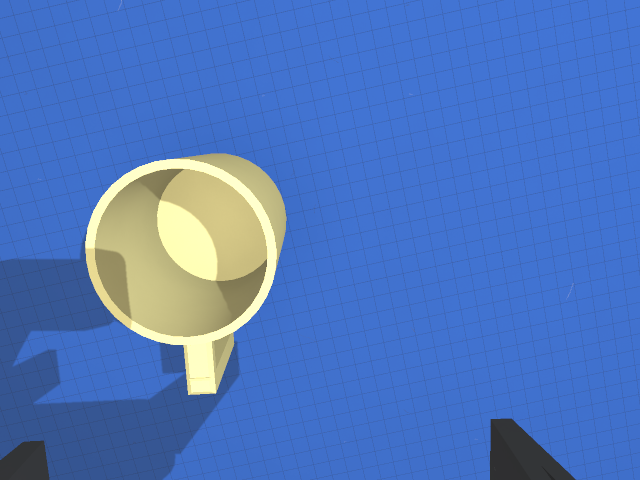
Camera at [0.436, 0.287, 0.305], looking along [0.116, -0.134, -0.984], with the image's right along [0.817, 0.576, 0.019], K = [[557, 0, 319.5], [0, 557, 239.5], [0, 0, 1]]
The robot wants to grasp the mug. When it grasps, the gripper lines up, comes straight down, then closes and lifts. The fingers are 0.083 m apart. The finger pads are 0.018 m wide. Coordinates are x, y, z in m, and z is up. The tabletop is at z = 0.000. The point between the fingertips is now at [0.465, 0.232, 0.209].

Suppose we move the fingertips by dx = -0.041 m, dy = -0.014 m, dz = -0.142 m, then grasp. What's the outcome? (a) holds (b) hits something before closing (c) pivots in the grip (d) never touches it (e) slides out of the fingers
a
